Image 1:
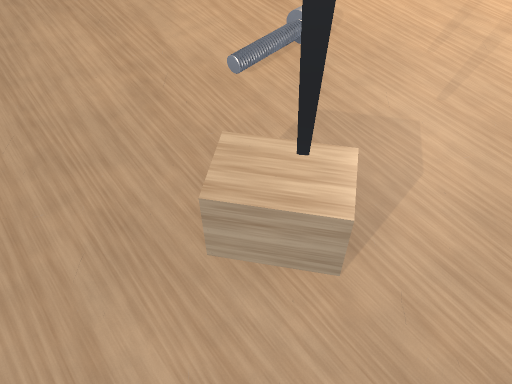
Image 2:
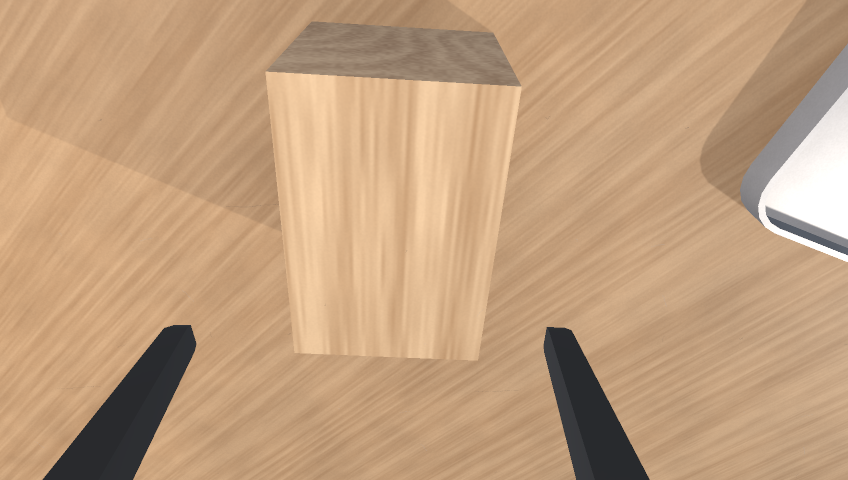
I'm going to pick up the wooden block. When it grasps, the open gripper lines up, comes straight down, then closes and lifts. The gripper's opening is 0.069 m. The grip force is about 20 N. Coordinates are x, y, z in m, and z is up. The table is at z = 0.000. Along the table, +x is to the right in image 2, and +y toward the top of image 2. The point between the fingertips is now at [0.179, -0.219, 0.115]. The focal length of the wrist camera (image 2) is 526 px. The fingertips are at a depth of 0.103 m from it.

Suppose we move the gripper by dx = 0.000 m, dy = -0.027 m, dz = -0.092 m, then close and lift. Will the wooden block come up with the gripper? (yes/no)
yes

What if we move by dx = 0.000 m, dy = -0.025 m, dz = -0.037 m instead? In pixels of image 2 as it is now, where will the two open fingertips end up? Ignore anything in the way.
[263, 309] and [508, 310]

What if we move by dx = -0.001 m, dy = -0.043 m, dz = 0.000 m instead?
[232, 468] and [518, 469]
